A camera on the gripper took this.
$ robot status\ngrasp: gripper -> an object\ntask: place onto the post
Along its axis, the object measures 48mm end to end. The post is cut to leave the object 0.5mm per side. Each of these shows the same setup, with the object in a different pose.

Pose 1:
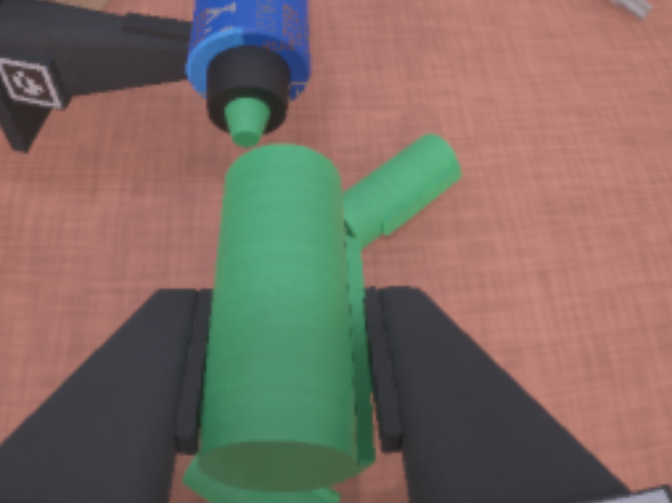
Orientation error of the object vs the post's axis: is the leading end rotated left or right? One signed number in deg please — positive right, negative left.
1

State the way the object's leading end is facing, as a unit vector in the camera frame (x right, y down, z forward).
[0.02, -0.65, 0.76]

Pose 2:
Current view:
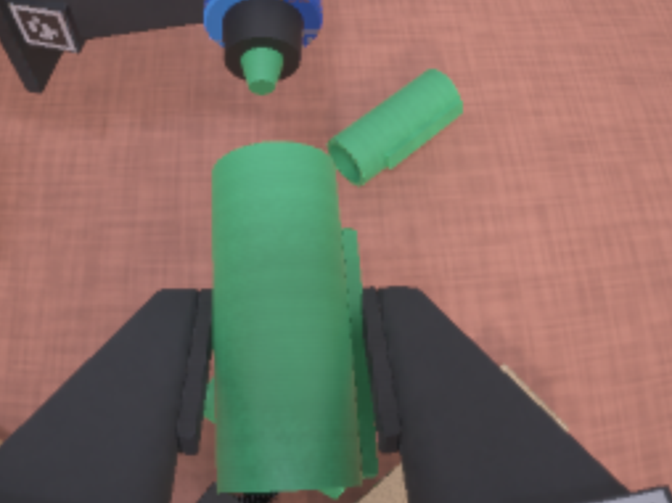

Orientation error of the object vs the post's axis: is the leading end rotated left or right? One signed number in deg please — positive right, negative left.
-3

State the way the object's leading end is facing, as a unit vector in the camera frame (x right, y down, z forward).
[-0.05, -0.85, 0.52]

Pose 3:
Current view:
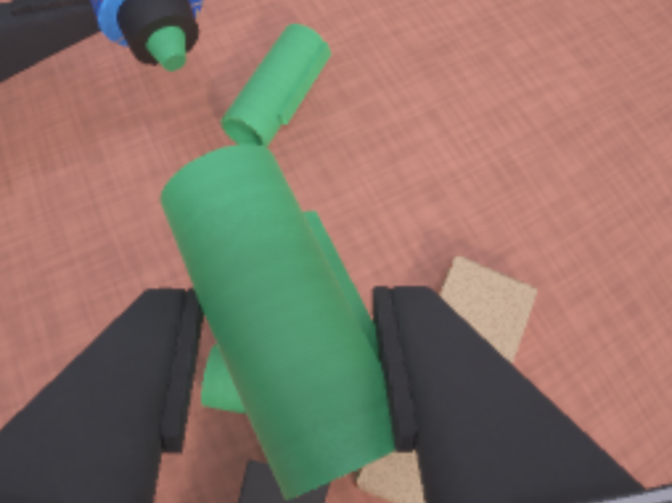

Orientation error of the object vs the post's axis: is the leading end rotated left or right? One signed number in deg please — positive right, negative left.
0

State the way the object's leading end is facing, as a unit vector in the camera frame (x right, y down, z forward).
[-0.40, -0.77, 0.50]

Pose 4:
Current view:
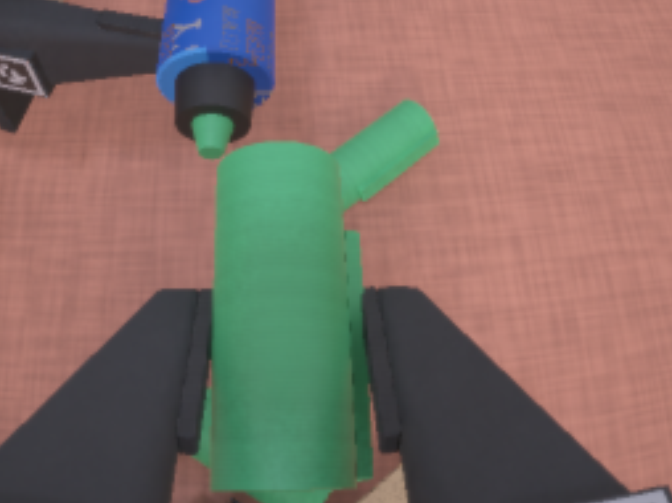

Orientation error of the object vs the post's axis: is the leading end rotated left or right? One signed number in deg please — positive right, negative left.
-1

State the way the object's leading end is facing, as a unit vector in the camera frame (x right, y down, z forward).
[-0.01, -0.85, 0.53]

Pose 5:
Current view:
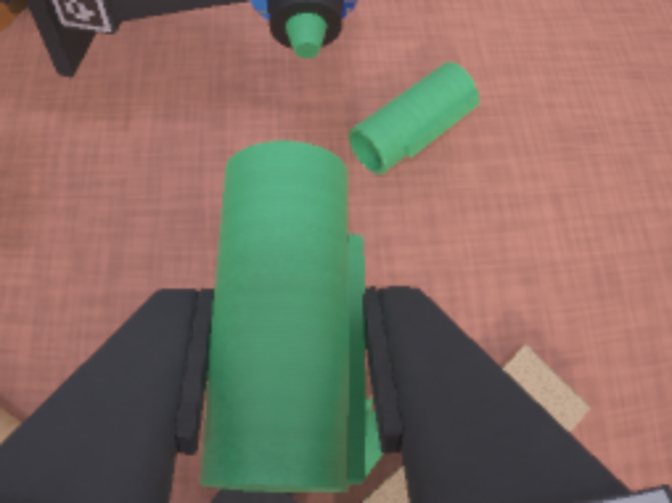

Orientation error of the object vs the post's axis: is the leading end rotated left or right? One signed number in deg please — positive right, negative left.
2

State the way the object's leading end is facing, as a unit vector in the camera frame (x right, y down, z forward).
[0.04, -0.83, 0.56]

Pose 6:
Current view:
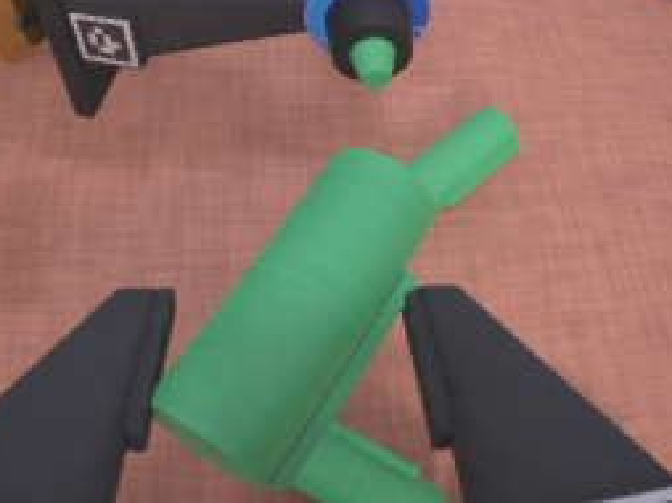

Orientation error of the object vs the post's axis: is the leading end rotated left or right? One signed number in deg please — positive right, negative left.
32

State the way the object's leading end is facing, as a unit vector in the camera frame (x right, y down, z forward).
[0.54, -0.64, 0.54]
